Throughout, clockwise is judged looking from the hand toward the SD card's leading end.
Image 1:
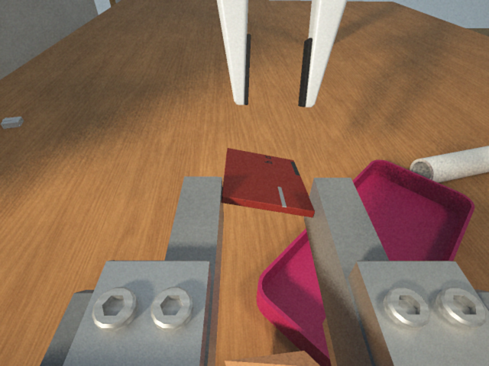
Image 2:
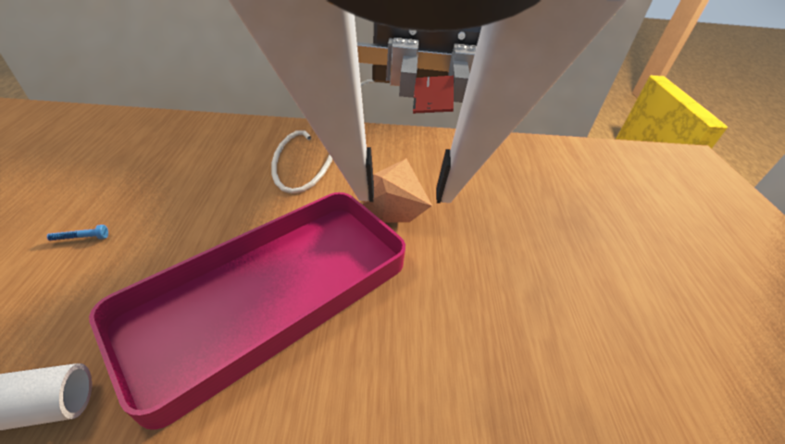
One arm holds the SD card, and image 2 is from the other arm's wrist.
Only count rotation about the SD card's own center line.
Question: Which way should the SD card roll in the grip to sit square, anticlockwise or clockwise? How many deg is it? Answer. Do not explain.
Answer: anticlockwise, 11 degrees
